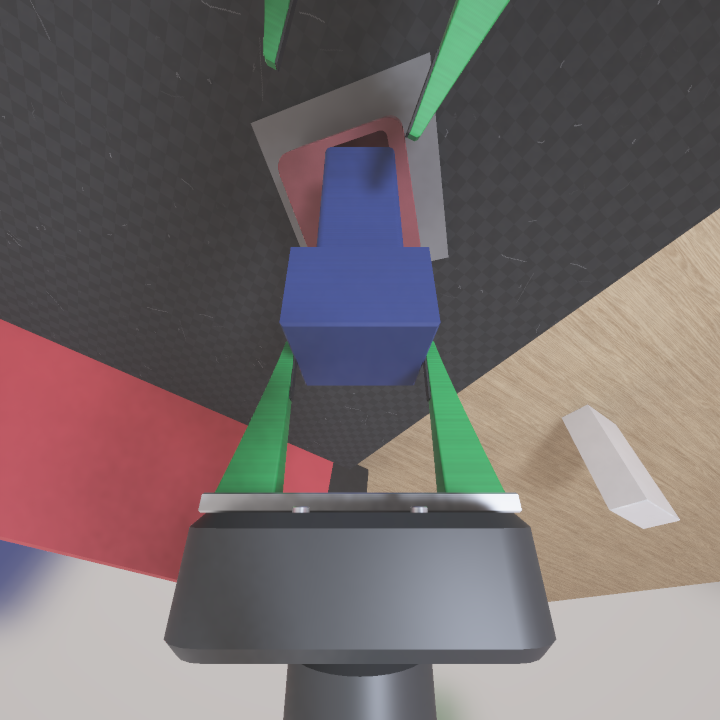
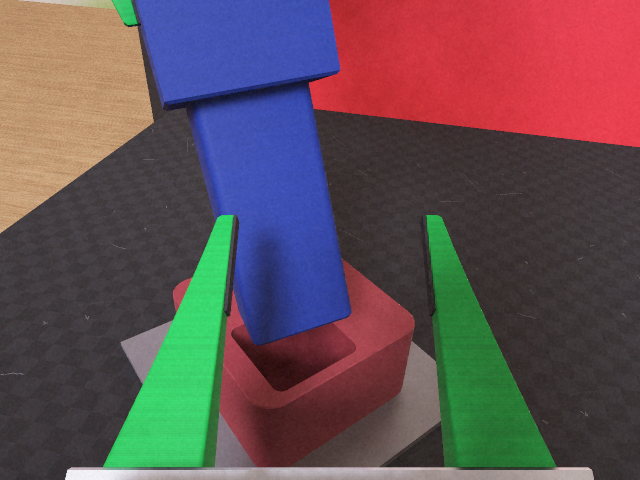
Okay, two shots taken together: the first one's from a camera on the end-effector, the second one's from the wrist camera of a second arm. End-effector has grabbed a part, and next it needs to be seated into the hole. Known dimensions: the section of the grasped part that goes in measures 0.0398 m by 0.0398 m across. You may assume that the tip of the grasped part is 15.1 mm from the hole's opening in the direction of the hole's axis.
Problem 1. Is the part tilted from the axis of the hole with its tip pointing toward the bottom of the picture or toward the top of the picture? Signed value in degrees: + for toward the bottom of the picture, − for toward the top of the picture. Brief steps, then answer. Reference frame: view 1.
Tip at [359, 181]
50 mm back along its center line: [359, 236]
If it were straight, that would be at [349, 200]
The difference has a component of 38.0 px toward the bottom of the picture
At about 2.04 px/mm, that's 38.0 / 2.04 = 18.6 mm
Its tail end leans asin(18.6 / 50) = 22° that way, so its tip points toward the top of the picture
Answer: -22
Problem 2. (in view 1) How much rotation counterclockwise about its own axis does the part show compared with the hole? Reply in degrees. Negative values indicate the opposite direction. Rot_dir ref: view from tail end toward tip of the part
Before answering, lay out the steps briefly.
Across its tip, its midline runs from [330, 181] to [389, 181]
Matched to the hole, that would run from [332, 189] to [389, 172]
So it's rolled about 17° clockwise
Answer: -17
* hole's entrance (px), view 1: [362, 176]
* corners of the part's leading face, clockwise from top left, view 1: [327, 148], [392, 148], [387, 208], [332, 208]
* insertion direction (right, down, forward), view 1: [0.10, -0.65, 0.75]
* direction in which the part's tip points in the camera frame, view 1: [0.00, -0.89, 0.46]
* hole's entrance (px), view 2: [293, 340]
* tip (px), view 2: [293, 314]
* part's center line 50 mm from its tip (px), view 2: [266, 196]
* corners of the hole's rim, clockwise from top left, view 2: [227, 331], [304, 296], [360, 348], [278, 395]
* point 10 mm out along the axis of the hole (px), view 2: [293, 323]
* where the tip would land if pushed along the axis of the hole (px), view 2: [293, 340]
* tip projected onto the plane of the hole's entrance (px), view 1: [362, 176]
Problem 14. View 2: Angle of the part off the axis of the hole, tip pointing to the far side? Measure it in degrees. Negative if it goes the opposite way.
-19
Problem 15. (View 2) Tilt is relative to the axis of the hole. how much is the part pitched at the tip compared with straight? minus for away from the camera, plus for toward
+19°
